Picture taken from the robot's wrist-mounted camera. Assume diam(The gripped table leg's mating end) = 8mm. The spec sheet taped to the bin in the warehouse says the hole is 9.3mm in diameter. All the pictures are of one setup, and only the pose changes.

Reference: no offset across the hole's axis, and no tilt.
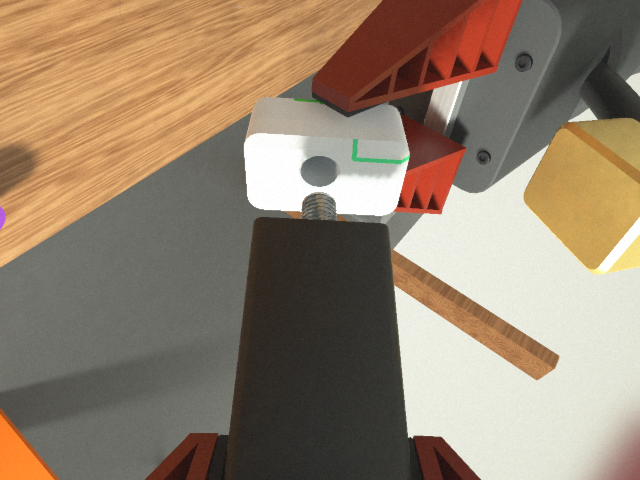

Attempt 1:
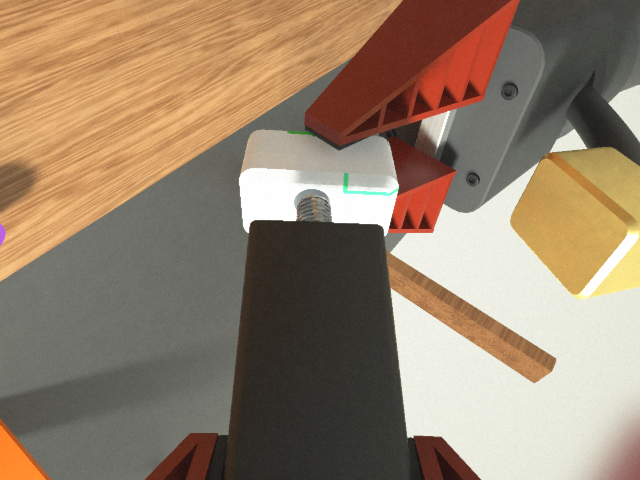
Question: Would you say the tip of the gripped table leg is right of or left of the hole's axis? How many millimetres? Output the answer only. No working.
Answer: 0.5 mm right
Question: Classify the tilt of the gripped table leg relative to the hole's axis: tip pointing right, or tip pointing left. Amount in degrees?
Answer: 0.7° left

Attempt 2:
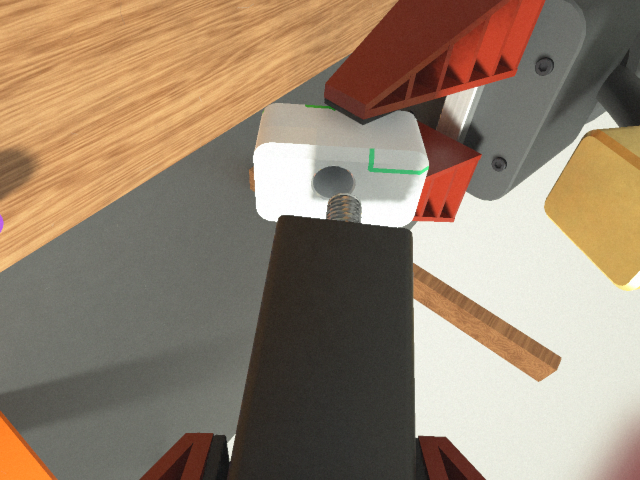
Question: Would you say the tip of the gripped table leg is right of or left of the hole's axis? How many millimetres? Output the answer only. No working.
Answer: 2.4 mm right
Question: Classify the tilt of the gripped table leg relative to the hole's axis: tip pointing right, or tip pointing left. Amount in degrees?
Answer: 5.3° right

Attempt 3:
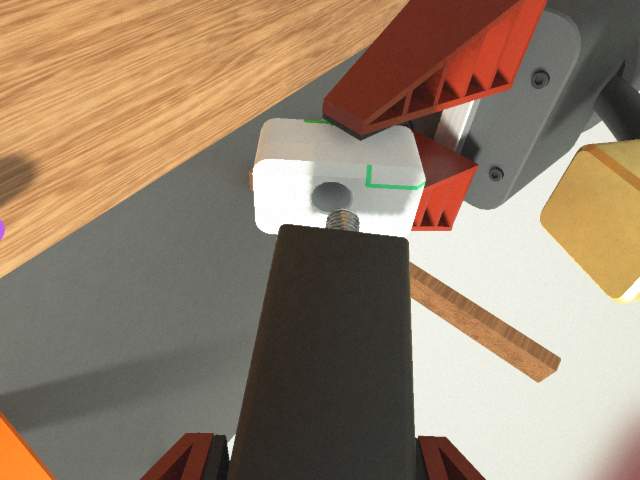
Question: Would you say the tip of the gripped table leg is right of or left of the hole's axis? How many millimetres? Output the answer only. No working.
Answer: 2.6 mm right
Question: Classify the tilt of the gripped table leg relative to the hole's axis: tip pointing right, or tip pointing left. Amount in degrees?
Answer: 4.8° right

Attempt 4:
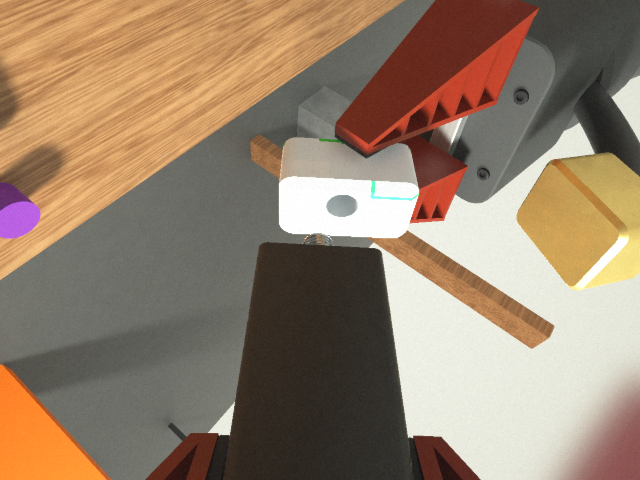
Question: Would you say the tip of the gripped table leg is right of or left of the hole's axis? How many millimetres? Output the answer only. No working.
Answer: 6.5 mm left
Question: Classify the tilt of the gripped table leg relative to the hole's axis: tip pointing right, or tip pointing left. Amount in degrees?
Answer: 0.8° left

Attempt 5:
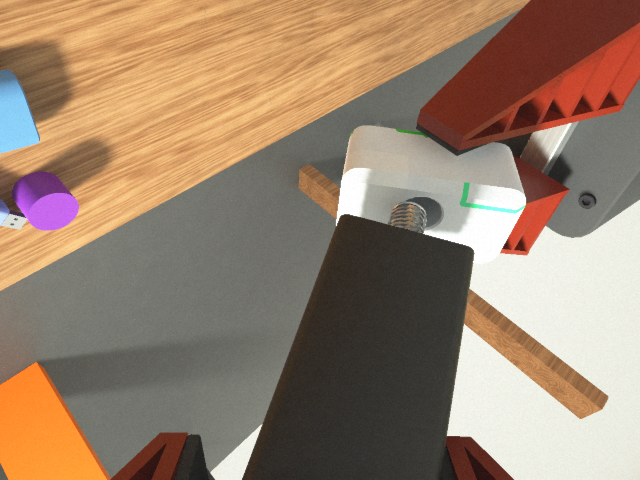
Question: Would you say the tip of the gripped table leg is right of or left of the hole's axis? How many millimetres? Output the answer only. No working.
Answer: 2.3 mm left
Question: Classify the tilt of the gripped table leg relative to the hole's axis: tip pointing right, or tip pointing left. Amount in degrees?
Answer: 9.4° right

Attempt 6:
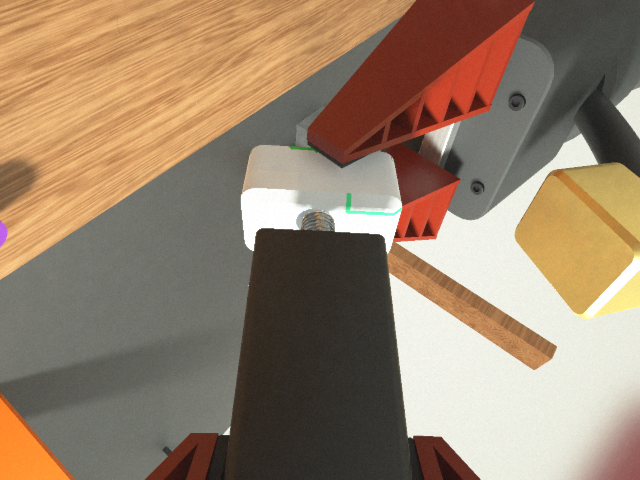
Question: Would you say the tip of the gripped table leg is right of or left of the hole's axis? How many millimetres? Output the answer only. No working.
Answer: 0.9 mm right
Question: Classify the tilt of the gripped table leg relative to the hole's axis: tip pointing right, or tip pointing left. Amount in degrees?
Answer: 0.1° left

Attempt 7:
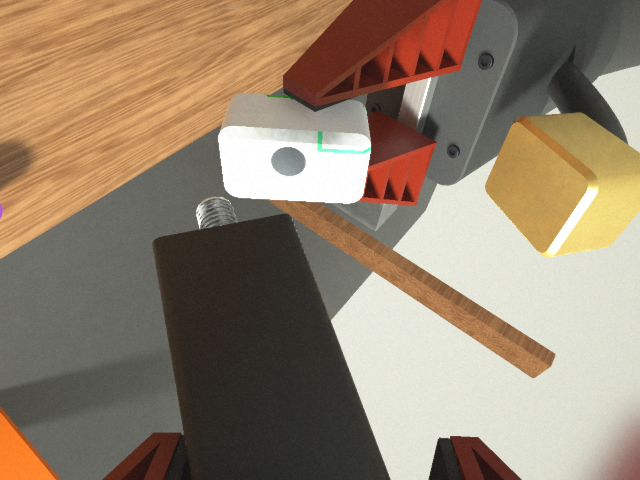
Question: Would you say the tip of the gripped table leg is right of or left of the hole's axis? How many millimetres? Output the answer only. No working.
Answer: 15.1 mm left
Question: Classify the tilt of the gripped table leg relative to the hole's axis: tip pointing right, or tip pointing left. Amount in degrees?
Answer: 19.7° left
